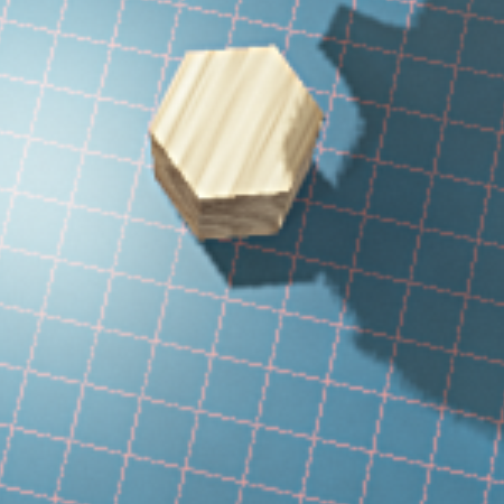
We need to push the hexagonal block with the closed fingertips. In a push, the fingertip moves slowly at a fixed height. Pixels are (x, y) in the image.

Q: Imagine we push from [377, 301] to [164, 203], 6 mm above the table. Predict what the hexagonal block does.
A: It slides, and turns clockwise by about 55° (seen from above).
